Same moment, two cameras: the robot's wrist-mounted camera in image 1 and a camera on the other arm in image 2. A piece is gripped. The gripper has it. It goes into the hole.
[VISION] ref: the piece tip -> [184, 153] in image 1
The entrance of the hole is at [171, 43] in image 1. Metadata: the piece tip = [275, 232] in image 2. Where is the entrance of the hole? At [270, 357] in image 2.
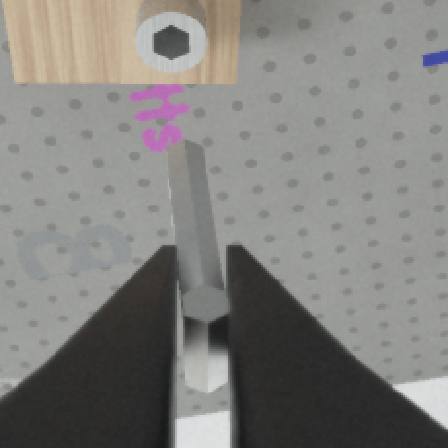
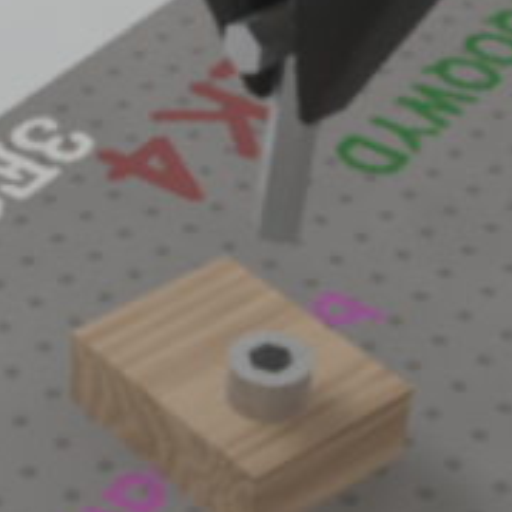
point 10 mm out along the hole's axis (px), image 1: [171, 77]
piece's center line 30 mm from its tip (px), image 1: [202, 299]
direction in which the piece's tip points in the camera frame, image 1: [-0.12, -0.70, 0.70]
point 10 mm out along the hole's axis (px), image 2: [276, 303]
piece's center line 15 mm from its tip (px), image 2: [290, 141]
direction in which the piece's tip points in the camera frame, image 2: [-0.05, 0.69, 0.72]
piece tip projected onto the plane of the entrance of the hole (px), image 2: [260, 374]
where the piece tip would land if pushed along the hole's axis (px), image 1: [181, 61]
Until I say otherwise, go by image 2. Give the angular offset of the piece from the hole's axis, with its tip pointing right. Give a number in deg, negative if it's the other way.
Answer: -3
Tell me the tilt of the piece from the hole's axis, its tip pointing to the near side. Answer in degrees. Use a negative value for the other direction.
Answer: -3
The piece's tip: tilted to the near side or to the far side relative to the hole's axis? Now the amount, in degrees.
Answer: far side, 3 degrees
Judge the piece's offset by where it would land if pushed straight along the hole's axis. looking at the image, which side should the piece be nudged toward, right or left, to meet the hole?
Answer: right
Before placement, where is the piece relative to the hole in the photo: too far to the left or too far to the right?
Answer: It's too far to the left.
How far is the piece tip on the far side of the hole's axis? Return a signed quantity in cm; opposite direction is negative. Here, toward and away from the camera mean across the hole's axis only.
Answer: -0.40
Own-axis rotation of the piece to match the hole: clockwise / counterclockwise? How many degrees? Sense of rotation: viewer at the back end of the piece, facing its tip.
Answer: clockwise, 1 degree
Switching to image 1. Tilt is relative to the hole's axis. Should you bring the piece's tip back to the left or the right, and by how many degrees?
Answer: The right, 4°
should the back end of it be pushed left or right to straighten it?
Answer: left
